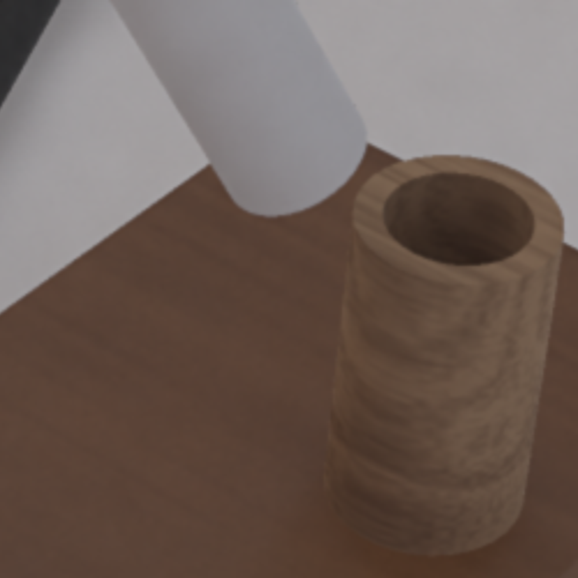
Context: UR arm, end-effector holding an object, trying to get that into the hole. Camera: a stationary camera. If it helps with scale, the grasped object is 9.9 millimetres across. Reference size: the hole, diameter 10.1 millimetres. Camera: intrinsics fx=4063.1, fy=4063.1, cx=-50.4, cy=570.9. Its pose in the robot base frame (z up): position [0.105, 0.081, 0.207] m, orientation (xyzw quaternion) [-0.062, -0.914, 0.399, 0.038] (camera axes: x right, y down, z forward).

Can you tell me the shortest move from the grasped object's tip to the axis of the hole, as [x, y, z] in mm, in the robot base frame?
[-11.2, 0.7, 0.0]
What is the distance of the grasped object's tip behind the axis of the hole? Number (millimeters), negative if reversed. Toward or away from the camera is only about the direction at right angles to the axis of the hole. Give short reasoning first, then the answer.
Tip at (296, 157), hole at (458, 218)
Gap along the axis ≈ 5.5 mm
Pushed straight in, it lands at (290, 224)
Its miss has a component of 23.1 px toward the viewer
Scale that way ≈ 9.25 px/mm
Offset = 23.1 / 9.25 = 2.5 mm
Answer: -2.5
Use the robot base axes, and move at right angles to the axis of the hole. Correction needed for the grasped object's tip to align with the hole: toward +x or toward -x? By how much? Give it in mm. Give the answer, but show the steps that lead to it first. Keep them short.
Move to the right ≈ 11.0 mm, along [-0.96, 0.28, 0.00]
Move away from the viewer ≈ 2.5 mm, along [-0.28, -0.96, 0.00]
x: 11.0 × -0.96 + 2.5 × -0.28 = -11.3 mm
Answer: 11.3 mm -x
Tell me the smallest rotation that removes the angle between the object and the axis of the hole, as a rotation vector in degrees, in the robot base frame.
[2, -28, 0]
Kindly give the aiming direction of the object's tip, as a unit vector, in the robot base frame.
[-0.47, -0.03, -0.88]
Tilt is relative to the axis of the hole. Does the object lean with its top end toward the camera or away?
toward
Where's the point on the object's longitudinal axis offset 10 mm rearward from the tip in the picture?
(234, 54)
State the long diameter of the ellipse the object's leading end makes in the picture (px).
152
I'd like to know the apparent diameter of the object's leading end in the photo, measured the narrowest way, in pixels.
98
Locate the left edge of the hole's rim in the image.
(382, 210)
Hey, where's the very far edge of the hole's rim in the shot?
(462, 173)
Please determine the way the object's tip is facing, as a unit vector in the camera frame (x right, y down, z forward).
[0.45, 0.59, 0.68]
